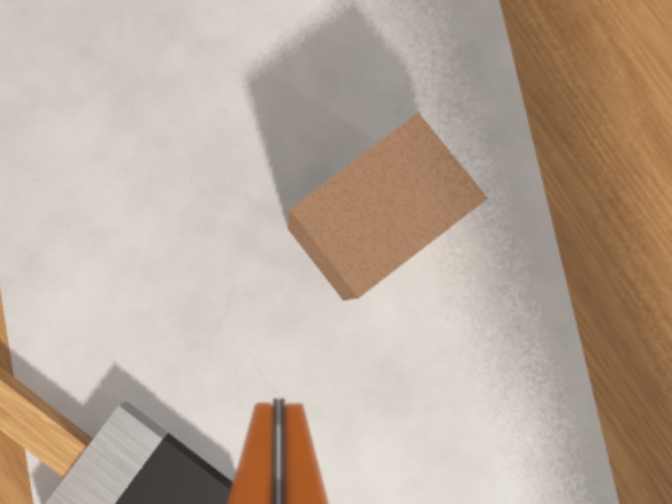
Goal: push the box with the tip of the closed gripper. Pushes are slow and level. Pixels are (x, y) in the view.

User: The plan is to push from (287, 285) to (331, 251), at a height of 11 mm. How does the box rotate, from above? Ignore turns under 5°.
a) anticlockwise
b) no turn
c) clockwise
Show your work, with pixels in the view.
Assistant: In the view, it goes mostly right.
The center of mass is at (377, 215). Projected to the push's height, it's at (371, 221).
The push's line passes through the center of mass.
Pushing right, through the center of mass, slides it with almost no turn.
Answer: b
